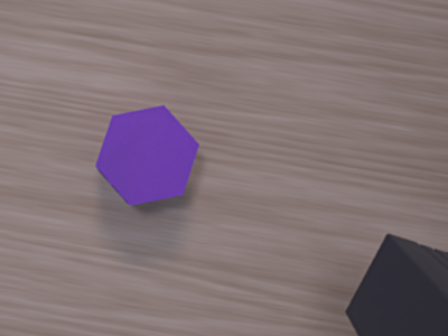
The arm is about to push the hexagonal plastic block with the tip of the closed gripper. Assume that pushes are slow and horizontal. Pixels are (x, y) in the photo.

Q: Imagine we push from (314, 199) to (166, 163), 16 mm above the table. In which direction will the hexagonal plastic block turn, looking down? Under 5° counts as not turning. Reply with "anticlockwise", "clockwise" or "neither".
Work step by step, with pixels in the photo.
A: In the photo, it goes mostly left.
The center of mass is at (144, 158).
The push's line passes through the center of mass.
Pushing left, through the center of mass, slides it with almost no turn.
Answer: neither
